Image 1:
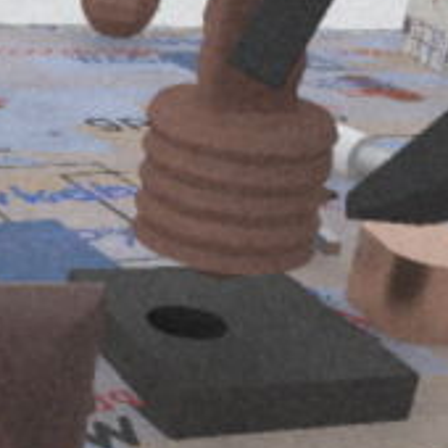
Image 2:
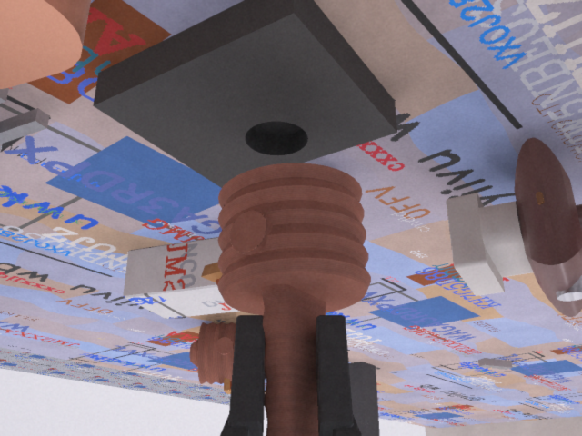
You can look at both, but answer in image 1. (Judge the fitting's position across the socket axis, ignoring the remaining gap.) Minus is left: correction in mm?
-4 mm
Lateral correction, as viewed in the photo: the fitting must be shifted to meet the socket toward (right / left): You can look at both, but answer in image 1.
Left
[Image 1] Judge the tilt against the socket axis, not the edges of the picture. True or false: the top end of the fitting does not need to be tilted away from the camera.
False
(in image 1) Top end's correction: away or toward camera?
away
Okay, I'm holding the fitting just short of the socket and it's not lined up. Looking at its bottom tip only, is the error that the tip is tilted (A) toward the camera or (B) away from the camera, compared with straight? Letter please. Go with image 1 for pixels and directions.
B
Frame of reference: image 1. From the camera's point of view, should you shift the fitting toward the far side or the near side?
The far side
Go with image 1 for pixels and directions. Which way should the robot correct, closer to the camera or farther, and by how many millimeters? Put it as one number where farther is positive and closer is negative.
+3 mm
